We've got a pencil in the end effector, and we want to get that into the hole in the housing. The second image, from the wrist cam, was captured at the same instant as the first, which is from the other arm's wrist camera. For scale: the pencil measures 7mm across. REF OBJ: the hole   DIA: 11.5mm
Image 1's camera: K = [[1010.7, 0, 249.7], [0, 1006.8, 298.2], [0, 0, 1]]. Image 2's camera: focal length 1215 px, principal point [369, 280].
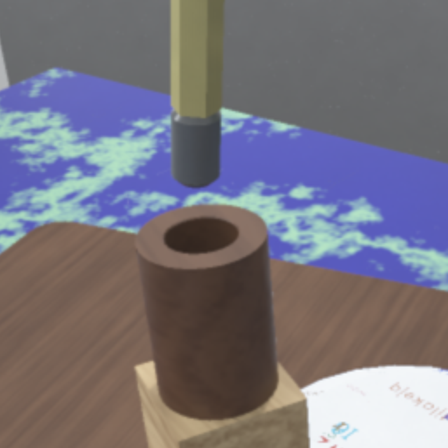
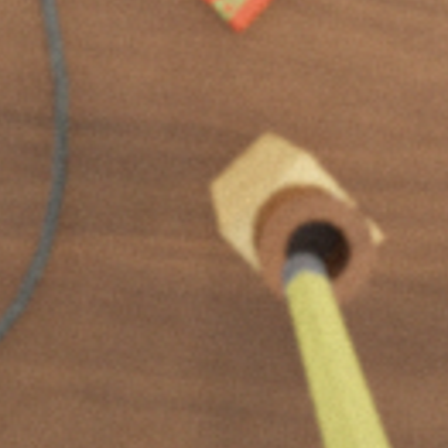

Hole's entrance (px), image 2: [317, 252]
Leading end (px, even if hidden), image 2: [302, 273]
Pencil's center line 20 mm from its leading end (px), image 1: [196, 47]
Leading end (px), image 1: [195, 179]
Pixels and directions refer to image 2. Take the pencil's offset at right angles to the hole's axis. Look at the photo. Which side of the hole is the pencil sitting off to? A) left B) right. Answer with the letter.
A
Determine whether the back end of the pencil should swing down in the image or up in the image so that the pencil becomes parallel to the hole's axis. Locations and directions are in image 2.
Up
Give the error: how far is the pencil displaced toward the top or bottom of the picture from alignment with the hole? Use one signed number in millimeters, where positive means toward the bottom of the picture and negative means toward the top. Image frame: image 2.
+1.8 mm
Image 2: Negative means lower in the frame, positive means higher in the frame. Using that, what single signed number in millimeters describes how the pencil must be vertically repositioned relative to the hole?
+1.8 mm
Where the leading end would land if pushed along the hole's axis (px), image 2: [296, 263]
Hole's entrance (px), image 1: [201, 234]
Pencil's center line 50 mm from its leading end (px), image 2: [335, 380]
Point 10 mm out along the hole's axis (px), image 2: [323, 260]
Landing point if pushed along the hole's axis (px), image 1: [203, 247]
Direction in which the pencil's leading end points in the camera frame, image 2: [-0.14, -0.27, 0.95]
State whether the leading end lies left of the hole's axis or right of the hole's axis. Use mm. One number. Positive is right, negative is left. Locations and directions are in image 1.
0.1
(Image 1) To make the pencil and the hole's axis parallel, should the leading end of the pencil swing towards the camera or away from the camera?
Towards
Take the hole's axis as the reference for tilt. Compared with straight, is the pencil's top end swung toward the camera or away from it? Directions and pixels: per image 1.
The top end is swung toward the camera.
